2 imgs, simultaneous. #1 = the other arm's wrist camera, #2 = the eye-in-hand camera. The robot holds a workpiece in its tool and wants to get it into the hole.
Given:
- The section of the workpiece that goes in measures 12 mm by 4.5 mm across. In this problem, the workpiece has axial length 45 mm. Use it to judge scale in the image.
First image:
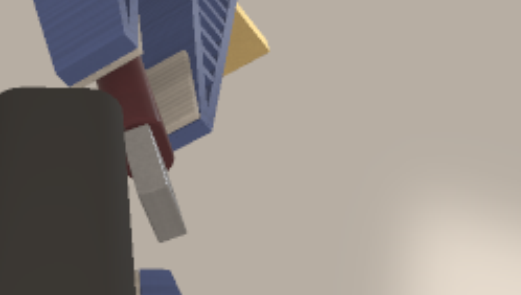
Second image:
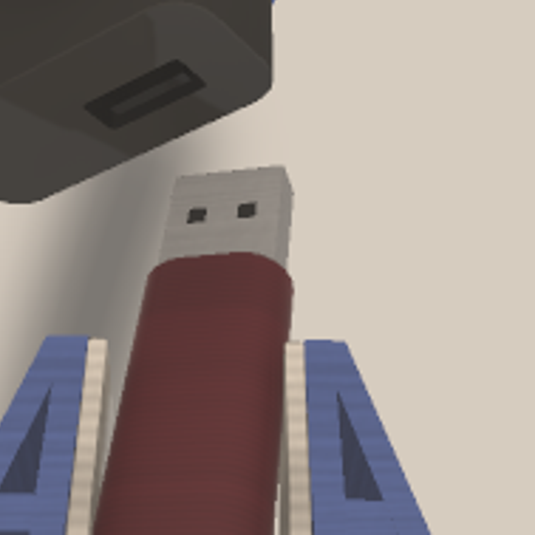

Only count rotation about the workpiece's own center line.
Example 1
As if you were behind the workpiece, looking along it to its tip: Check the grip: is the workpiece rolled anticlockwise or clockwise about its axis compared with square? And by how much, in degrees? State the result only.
Anticlockwise, 18°
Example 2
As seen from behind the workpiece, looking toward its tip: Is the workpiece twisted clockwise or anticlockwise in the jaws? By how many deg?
Anticlockwise, 18°
